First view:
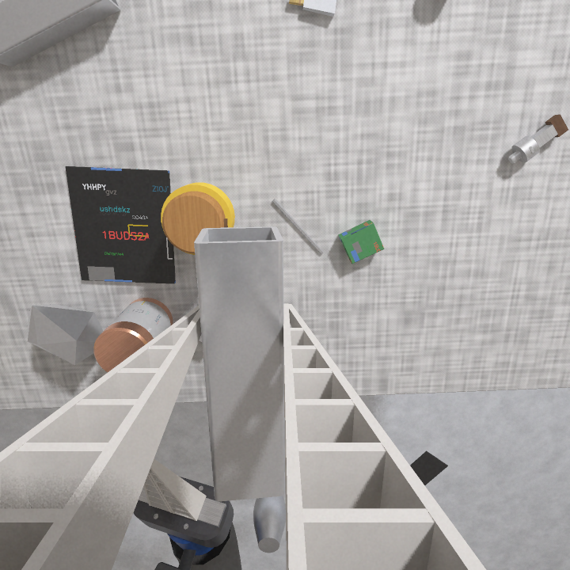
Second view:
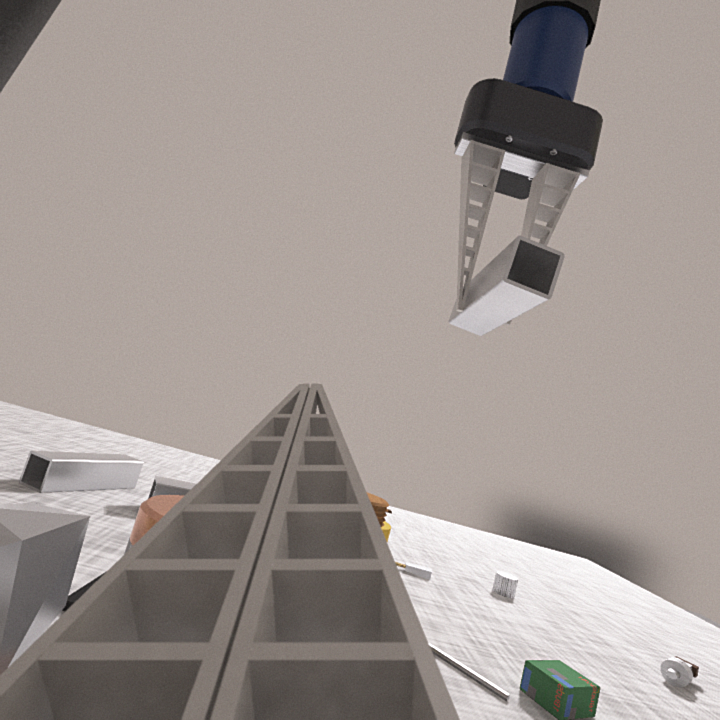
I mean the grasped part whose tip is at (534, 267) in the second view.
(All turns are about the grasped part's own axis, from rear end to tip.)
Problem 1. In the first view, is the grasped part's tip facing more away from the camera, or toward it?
Away

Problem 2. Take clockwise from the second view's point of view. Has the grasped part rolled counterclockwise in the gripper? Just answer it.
No

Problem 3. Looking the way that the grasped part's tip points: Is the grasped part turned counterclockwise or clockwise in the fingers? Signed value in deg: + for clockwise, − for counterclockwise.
-5

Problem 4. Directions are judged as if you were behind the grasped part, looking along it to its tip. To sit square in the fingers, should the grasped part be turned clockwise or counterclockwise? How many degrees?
5° clockwise
